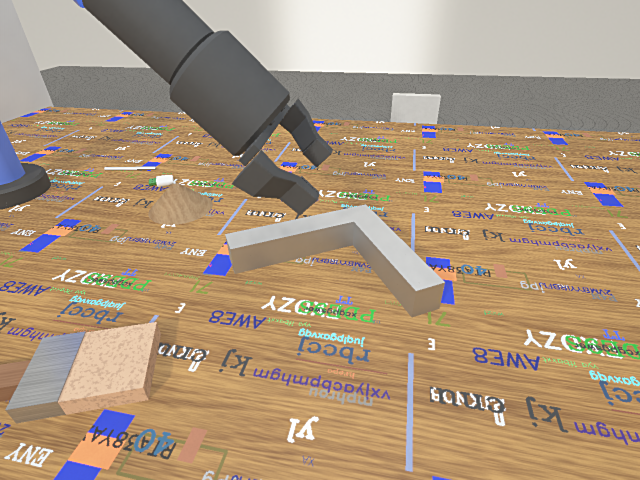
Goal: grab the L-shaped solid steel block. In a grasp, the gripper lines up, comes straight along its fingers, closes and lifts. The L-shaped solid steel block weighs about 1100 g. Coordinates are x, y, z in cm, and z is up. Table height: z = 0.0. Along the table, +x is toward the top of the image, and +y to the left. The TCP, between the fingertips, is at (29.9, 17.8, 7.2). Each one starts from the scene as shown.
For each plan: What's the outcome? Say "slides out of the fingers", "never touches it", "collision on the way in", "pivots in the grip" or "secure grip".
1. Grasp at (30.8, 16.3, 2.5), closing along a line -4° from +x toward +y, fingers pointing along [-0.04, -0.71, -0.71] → slides out of the fingers
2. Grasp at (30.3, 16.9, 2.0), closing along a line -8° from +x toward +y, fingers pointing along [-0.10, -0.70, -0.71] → slides out of the fingers
